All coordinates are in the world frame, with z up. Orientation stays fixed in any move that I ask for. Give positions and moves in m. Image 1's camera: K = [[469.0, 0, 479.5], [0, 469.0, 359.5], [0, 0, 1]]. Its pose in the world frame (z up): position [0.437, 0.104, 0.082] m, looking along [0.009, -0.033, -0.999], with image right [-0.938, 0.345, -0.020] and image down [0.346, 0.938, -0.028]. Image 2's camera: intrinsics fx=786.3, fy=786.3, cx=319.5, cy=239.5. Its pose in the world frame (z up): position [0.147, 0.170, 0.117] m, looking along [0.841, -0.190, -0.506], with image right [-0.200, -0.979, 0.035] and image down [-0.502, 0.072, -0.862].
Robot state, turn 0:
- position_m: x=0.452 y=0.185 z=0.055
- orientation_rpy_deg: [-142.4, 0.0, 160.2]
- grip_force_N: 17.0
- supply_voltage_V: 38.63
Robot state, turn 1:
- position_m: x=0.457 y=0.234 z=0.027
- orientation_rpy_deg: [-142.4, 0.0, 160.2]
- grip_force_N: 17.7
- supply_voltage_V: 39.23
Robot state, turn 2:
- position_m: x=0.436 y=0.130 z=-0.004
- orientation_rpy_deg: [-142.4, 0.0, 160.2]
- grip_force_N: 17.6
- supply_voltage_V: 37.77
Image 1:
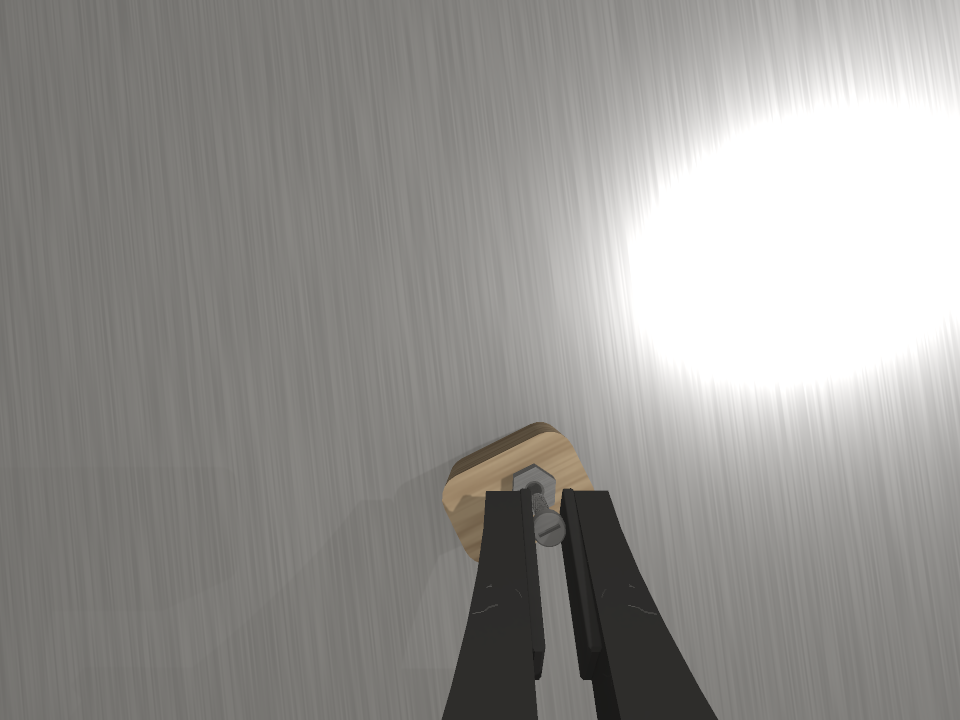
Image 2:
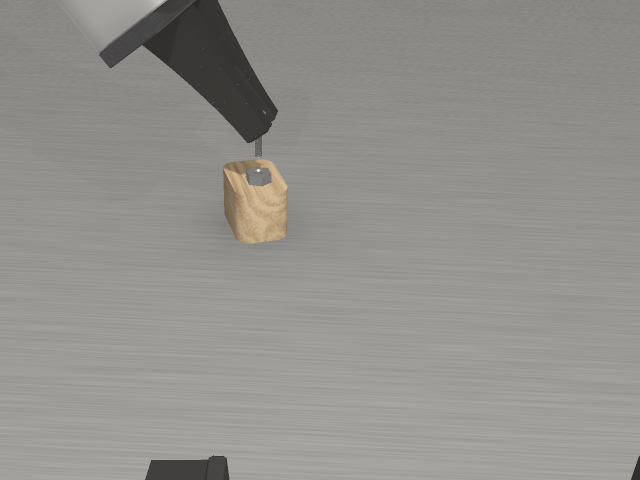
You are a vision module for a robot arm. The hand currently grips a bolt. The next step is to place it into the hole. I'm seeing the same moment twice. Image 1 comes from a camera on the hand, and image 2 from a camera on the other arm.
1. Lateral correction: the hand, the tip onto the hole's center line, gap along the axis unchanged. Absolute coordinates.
x=0.436 y=0.130 z=-0.004
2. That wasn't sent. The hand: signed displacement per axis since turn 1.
x=-0.021 y=-0.104 z=-0.031
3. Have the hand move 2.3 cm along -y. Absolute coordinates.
x=0.436 y=0.107 z=-0.004
